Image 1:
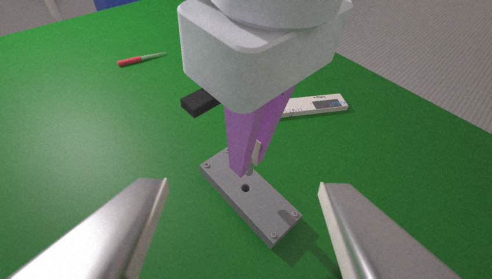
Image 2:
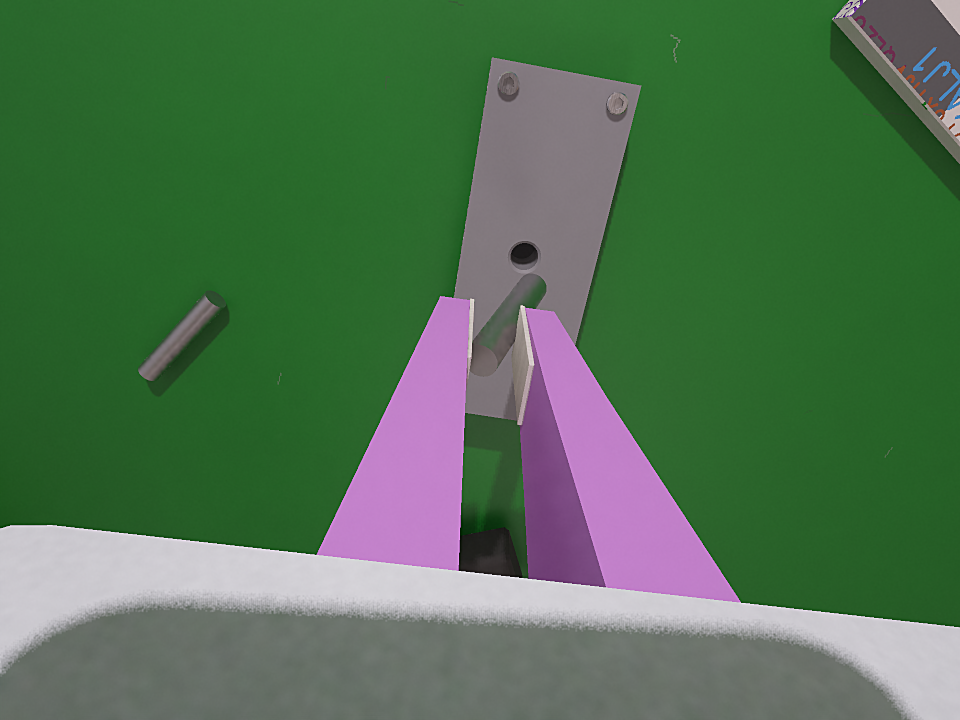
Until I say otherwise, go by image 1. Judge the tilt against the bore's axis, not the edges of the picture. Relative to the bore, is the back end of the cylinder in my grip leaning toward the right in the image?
No
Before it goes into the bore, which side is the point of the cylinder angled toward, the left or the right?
It's angled toward the right.
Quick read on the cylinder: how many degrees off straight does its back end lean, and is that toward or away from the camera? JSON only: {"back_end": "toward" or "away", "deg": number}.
{"back_end": "toward", "deg": 20}
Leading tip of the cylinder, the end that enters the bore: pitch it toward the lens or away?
Toward the lens
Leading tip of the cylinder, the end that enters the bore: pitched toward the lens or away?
Away
